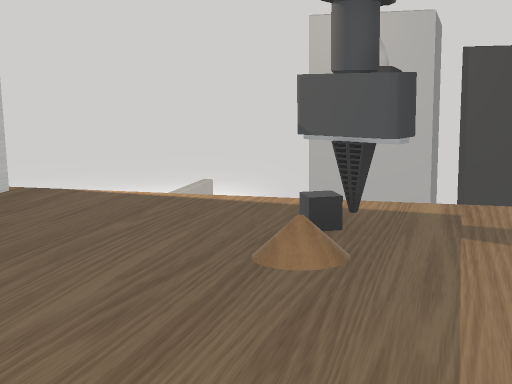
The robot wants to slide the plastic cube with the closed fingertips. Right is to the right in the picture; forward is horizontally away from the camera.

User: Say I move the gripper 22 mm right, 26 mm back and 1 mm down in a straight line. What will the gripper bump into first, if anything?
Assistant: Nothing
